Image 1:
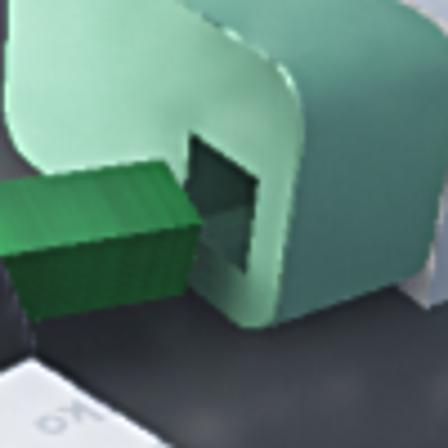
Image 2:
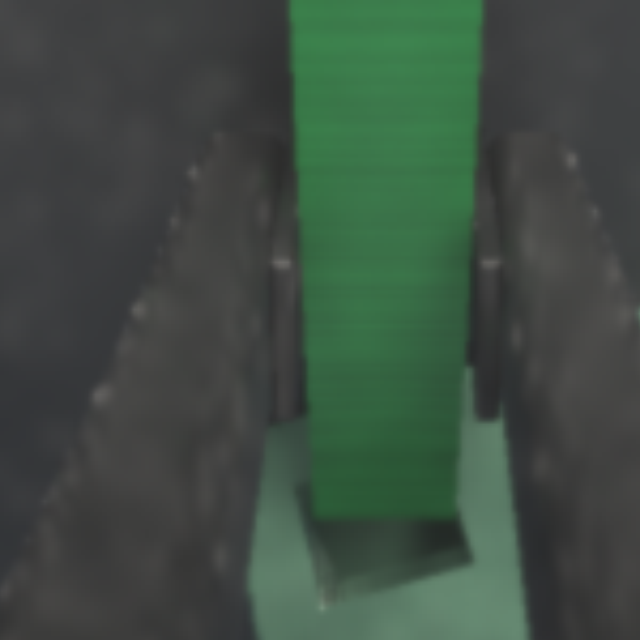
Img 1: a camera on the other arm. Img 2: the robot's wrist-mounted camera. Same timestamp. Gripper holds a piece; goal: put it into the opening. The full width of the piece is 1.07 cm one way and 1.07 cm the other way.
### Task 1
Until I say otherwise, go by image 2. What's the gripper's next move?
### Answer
Tilt the piece's tail end 12 degrees left, pivoting on its leading end. Roll it 13 degrees counterclockwise, as seen from its tail end. Move the piece 2 mm left and 3 mm towards the camera. Then slide it straight in.
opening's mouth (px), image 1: [218, 202]
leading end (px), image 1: [175, 225]
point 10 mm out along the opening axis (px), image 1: [145, 224]
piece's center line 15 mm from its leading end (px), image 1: [49, 245]
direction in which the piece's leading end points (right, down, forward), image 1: [0.92, -0.19, 0.35]
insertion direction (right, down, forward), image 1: [0.82, -0.30, 0.49]
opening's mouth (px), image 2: [381, 524]
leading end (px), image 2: [385, 464]
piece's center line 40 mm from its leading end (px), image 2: [386, 107]
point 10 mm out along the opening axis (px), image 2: [354, 461]
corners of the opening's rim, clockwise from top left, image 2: [292, 485], [438, 443], [475, 563], [321, 607]
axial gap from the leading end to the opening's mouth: 4 mm
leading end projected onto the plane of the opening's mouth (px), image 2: [395, 490]
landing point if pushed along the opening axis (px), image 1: [205, 216]
